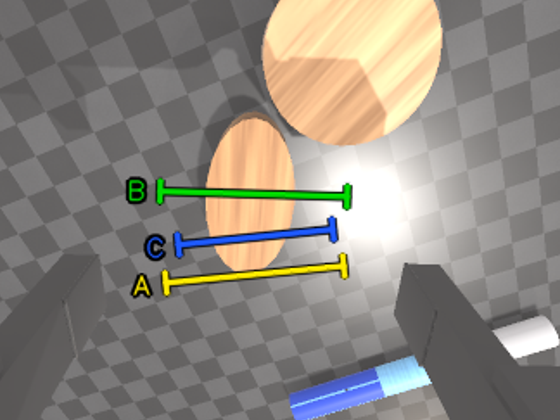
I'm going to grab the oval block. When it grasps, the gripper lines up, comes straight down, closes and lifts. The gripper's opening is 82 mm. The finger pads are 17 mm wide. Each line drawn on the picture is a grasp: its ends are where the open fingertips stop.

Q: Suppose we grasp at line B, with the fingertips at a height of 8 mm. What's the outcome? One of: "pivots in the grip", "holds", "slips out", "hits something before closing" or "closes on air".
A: holds
